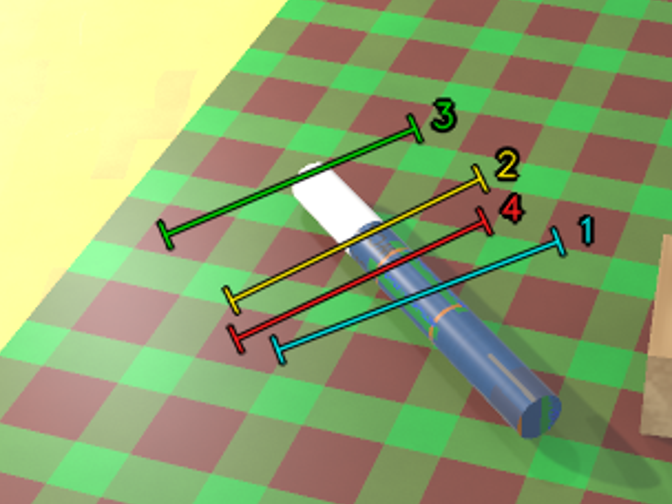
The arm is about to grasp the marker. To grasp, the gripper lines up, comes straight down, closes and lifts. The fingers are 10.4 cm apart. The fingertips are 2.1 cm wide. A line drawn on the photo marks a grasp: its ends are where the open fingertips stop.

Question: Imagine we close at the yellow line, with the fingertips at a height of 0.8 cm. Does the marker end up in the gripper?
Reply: Yes.
